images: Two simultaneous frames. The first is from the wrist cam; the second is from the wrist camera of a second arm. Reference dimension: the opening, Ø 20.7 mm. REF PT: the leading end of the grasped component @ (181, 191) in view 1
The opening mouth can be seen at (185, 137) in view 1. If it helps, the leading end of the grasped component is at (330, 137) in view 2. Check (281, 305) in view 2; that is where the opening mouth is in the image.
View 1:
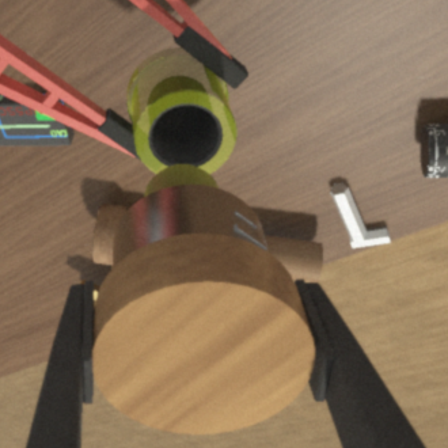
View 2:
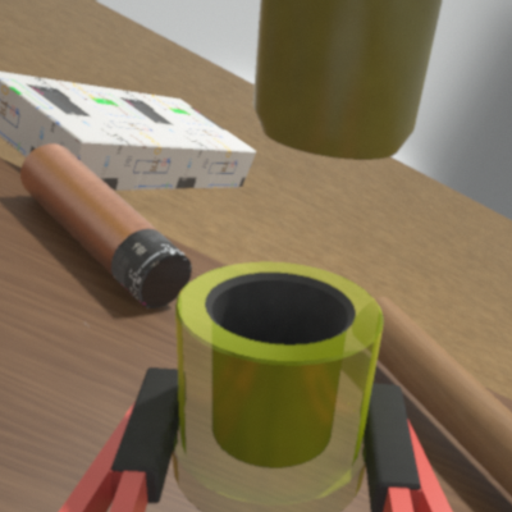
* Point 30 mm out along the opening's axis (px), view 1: (197, 191)
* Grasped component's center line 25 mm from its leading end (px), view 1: (188, 249)
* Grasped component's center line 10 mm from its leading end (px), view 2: (343, 49)
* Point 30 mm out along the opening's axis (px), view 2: (296, 88)
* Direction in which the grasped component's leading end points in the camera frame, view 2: [-0.14, 0.80, 0.58]
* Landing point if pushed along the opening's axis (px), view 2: (312, 310)
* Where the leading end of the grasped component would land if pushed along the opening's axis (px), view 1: (173, 146)
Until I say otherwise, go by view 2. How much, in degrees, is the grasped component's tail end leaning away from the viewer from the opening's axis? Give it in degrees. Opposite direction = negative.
0
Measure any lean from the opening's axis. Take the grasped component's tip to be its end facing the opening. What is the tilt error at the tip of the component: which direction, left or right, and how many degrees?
Left, 2°
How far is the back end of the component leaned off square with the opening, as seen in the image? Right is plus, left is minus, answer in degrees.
2°
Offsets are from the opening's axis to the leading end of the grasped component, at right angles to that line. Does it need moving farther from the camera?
Yes.
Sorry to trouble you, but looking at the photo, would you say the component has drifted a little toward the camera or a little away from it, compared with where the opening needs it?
toward
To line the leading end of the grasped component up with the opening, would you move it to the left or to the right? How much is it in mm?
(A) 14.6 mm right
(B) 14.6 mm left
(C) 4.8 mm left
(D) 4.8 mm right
C
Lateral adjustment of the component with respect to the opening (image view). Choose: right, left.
Left
